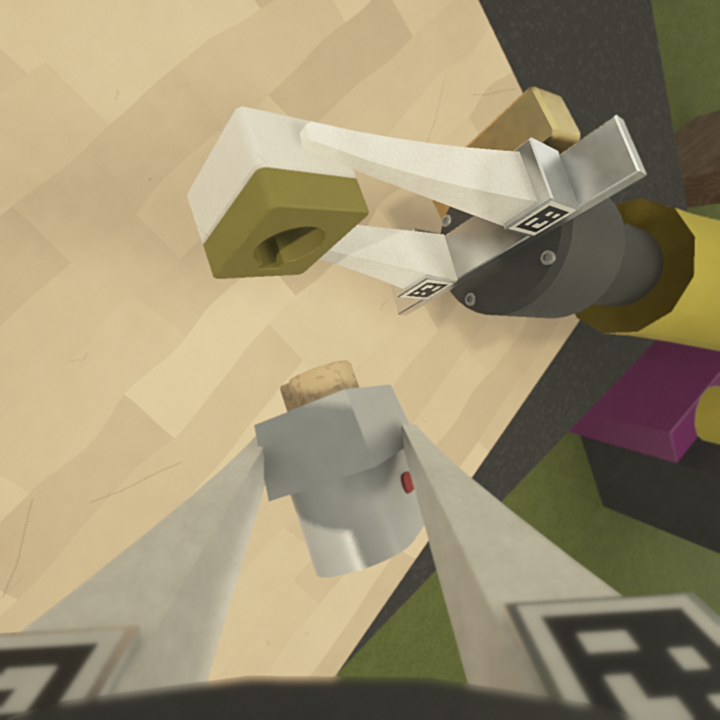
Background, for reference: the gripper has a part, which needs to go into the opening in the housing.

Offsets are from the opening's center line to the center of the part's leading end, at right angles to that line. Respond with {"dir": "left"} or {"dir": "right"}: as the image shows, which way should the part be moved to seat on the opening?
{"dir": "right"}

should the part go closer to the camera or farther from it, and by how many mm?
closer to the camera, 3.9 mm
